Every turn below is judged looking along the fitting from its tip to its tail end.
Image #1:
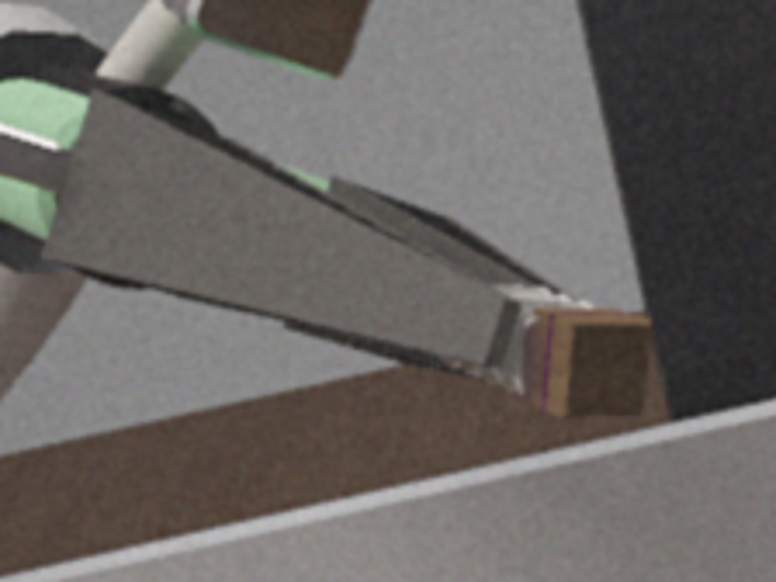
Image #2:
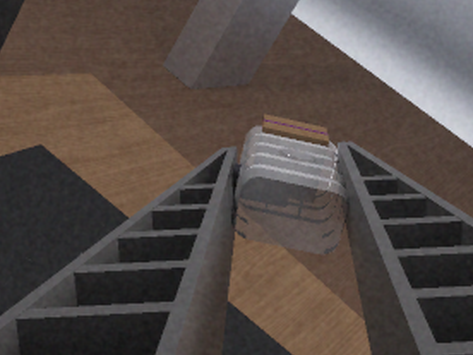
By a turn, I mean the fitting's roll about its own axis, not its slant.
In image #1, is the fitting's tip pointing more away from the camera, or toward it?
Toward
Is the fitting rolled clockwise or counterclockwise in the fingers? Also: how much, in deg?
16° counterclockwise
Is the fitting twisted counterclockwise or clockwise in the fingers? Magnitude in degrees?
16° counterclockwise
